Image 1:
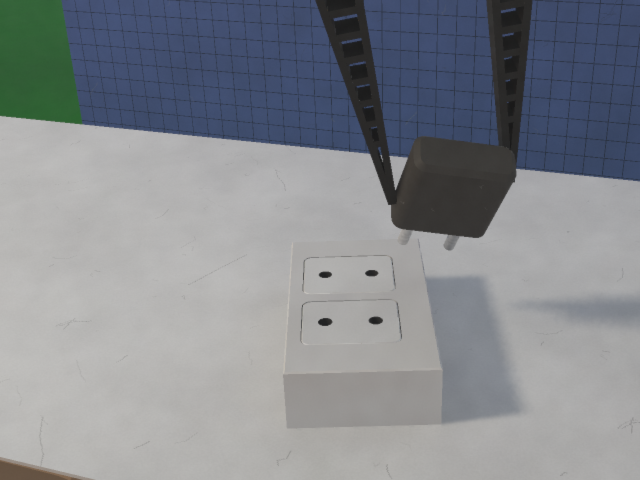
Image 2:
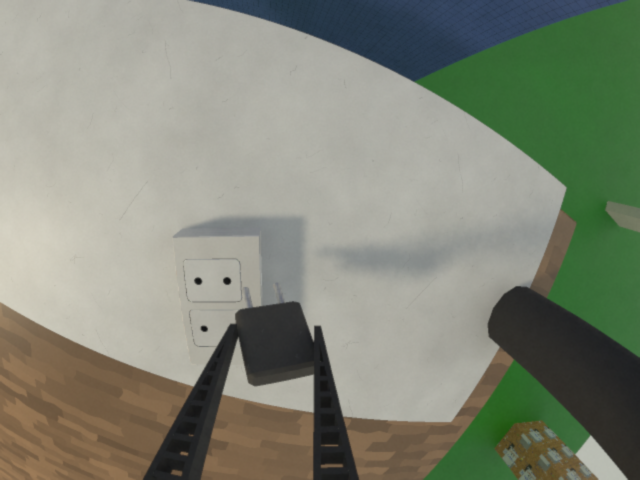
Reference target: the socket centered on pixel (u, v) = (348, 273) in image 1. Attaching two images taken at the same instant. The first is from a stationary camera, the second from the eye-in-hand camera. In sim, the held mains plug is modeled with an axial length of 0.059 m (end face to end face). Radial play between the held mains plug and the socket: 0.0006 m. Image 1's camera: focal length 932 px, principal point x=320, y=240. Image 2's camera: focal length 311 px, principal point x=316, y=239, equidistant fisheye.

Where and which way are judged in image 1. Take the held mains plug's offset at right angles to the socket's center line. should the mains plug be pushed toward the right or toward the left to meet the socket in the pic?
toward the left

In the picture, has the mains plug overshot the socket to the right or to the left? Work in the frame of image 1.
It has overshot to the right.

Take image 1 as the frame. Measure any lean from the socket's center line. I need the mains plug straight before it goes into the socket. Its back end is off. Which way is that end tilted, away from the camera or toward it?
Toward the camera.

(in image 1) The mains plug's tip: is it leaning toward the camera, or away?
away

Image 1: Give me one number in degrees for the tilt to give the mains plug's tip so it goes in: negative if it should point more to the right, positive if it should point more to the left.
-12°

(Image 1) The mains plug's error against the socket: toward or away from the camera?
Away
